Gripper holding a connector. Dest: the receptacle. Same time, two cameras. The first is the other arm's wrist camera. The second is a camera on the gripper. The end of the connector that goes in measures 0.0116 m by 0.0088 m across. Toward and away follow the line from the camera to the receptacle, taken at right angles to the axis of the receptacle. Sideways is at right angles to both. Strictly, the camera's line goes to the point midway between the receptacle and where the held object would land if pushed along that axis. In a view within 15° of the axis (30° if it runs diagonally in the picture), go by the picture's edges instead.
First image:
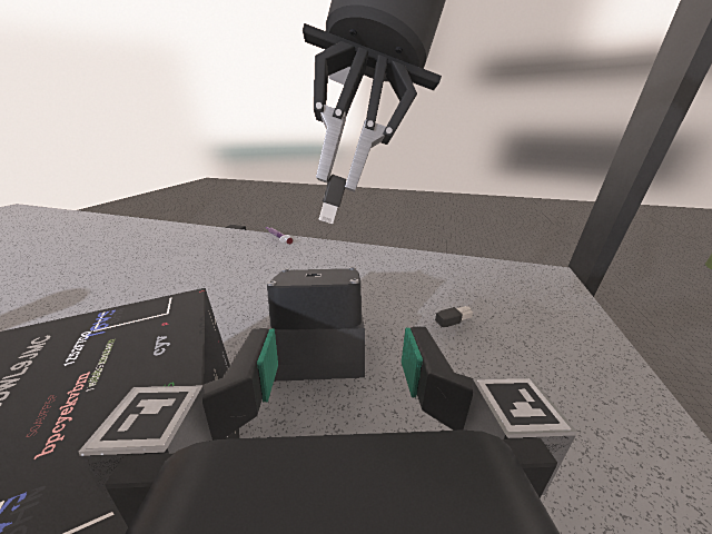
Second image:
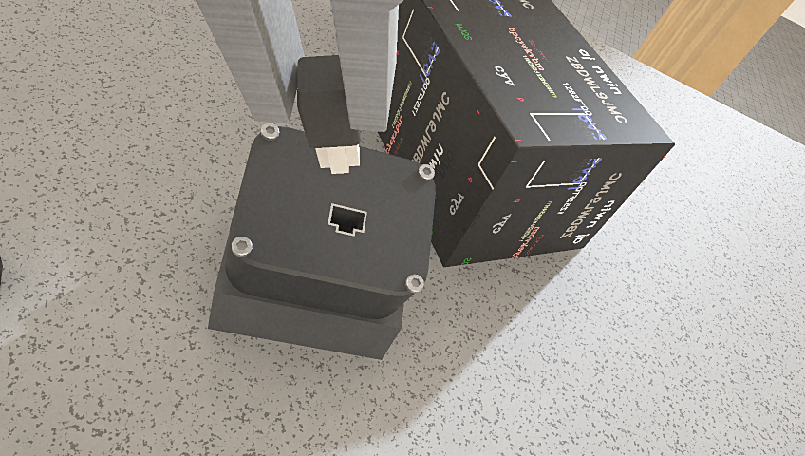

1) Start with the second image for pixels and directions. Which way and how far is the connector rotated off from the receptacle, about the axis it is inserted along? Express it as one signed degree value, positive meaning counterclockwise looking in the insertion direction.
+9.9°

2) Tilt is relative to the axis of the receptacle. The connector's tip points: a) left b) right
b

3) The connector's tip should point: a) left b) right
a

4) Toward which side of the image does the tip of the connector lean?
Right

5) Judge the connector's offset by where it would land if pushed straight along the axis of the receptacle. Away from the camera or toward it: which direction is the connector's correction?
Away from the camera.

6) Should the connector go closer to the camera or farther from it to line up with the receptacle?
Farther

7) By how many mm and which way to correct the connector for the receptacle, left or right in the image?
11.0 mm right
